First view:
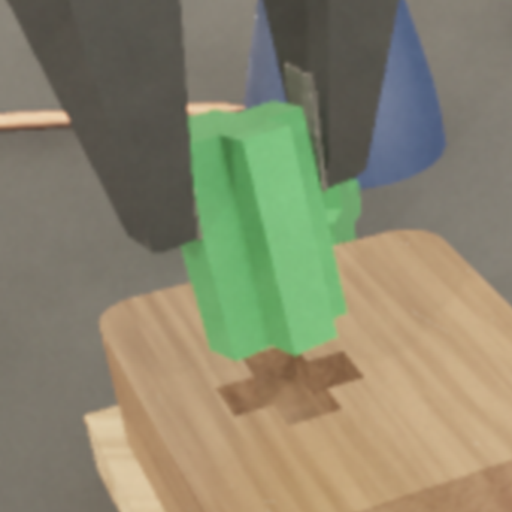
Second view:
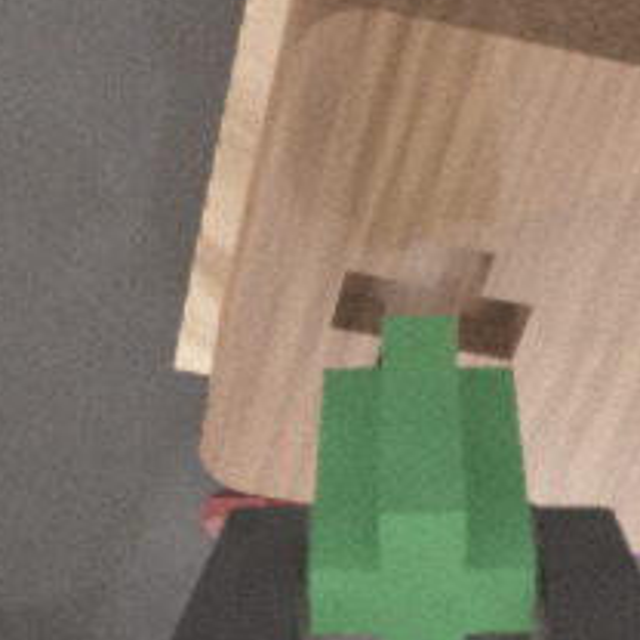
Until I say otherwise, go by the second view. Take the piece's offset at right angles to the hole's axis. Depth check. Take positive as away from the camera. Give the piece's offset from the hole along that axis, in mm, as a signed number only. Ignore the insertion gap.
+1

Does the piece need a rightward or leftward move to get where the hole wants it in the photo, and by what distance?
Rightward, 1 mm

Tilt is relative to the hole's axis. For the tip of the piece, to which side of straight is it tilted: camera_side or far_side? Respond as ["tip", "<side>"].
["tip", "far_side"]

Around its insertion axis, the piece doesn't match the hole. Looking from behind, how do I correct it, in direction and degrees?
Clockwise by 14°

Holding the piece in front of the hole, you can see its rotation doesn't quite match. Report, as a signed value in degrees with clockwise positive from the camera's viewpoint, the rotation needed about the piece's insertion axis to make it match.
+14 degrees

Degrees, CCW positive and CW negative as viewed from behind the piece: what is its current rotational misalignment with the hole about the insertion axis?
14°
